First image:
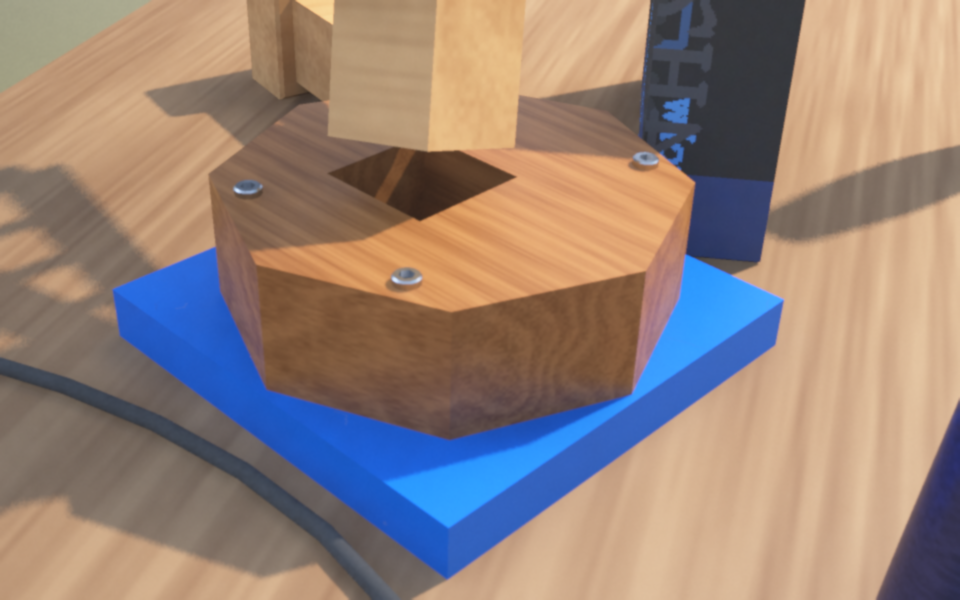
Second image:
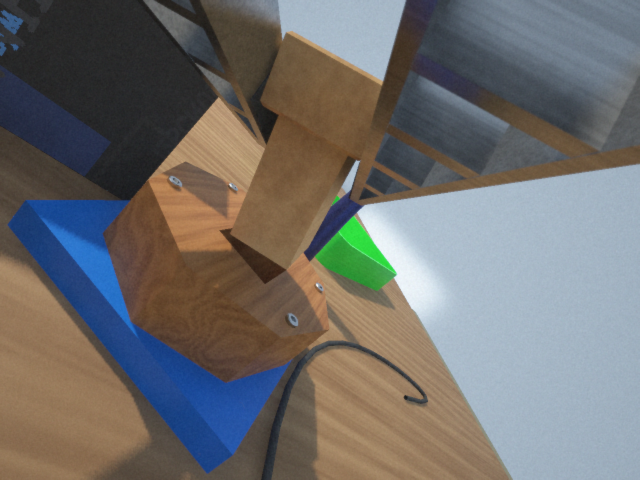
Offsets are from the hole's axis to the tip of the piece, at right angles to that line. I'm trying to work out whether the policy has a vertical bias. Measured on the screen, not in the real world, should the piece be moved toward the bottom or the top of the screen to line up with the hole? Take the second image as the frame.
Top
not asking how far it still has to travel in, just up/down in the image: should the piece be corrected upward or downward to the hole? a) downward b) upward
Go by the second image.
b
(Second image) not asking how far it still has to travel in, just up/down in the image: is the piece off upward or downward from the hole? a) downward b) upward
a
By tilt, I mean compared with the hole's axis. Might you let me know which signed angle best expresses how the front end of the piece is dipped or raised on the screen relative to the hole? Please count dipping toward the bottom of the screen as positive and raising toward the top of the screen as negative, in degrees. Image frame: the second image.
+18°
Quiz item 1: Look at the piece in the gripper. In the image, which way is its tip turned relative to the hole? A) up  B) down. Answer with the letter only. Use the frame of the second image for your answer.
B
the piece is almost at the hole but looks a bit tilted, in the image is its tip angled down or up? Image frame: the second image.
its tip is angled down.
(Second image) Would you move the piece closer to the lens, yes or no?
Yes
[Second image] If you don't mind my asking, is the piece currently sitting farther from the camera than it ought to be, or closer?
farther
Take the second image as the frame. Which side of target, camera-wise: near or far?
Far.
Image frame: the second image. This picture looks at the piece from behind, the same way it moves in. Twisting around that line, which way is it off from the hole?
Counterclockwise.
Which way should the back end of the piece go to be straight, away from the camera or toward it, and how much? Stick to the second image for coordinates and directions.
Away from the camera, 10 degrees.
